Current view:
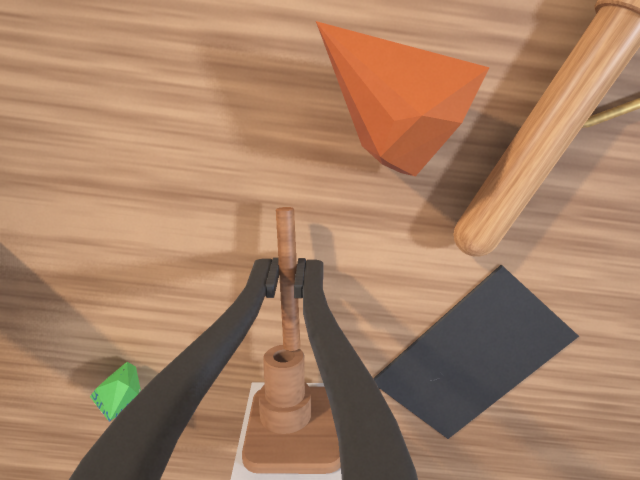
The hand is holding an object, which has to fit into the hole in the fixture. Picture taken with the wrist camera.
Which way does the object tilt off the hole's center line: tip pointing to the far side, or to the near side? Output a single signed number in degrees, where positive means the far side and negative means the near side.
-8
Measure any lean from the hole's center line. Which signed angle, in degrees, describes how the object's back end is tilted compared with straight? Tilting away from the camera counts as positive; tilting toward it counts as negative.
+8°
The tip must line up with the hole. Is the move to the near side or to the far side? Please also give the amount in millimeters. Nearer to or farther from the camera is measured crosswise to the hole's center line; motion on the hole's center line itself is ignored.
3 mm to the near side
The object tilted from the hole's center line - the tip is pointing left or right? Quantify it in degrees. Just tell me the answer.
1° right
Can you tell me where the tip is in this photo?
(292, 347)
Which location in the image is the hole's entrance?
(283, 355)
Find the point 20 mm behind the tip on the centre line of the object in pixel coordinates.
(288, 287)
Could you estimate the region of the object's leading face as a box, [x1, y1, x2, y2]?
[283, 343, 300, 351]
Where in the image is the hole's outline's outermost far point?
(283, 349)
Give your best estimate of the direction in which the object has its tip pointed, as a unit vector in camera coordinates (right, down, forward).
[0.03, 0.97, 0.23]
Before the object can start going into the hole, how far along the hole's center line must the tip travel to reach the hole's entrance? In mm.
0 mm
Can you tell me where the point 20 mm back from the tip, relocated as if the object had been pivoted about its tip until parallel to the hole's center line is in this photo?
(290, 290)
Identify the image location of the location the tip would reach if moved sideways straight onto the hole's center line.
(283, 354)
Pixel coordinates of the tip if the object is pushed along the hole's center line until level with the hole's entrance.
(292, 348)
